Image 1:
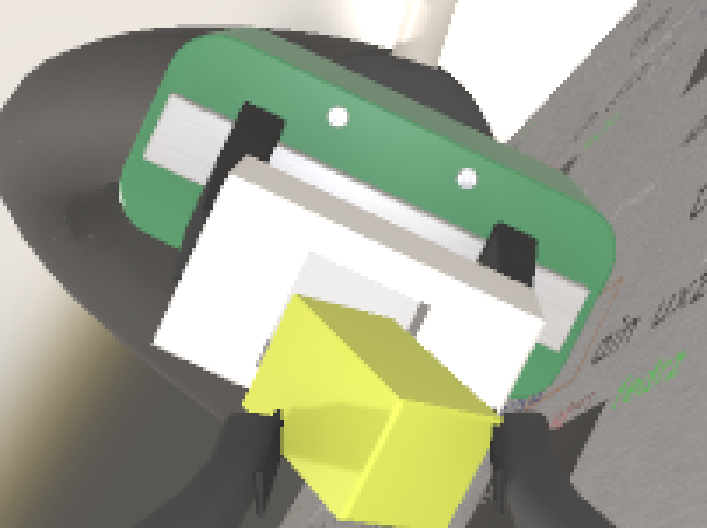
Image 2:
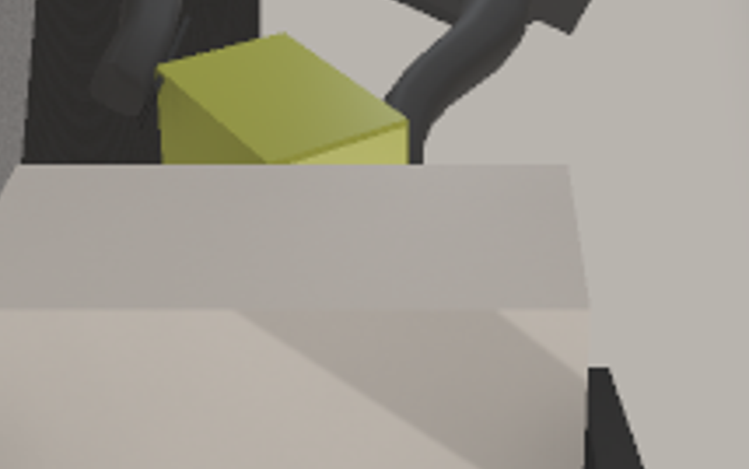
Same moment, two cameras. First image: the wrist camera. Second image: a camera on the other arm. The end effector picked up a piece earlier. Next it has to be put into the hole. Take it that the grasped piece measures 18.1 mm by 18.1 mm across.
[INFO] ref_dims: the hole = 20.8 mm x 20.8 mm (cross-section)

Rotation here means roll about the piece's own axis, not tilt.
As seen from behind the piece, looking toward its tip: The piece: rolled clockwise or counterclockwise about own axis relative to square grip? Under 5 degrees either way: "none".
clockwise
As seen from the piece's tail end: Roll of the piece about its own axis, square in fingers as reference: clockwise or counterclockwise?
clockwise
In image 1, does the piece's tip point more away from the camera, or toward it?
away
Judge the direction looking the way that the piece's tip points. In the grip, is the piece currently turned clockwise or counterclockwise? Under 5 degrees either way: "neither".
clockwise
